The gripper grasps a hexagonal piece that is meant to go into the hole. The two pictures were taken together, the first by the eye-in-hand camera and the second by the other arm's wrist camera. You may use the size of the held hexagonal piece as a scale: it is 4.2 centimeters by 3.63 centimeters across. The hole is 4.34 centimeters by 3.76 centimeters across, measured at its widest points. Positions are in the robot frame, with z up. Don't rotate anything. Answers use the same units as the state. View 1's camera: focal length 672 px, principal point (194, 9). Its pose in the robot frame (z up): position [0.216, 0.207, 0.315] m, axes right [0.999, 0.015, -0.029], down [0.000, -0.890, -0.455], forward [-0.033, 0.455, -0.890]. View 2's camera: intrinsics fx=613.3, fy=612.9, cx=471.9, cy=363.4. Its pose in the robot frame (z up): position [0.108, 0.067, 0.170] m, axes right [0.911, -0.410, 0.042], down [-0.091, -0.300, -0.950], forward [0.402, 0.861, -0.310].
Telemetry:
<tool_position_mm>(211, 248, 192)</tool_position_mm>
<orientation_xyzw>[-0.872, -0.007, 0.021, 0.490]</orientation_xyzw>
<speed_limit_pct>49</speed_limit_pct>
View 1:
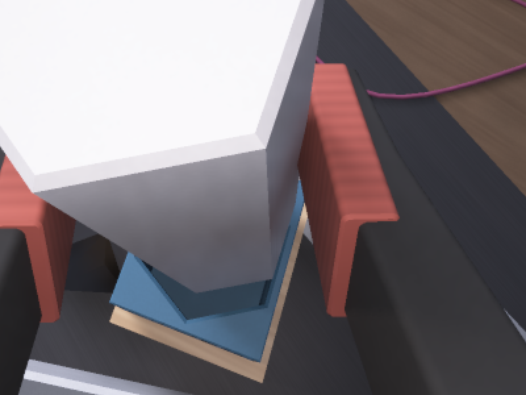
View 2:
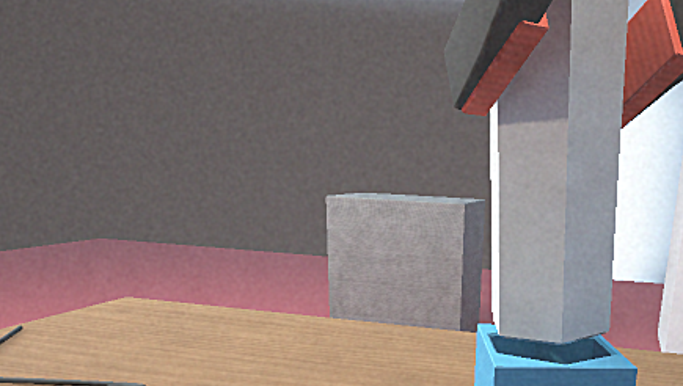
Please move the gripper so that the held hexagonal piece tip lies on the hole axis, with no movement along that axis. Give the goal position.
(208, 242, 192)
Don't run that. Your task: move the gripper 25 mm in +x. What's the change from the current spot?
(25, 0, 0)
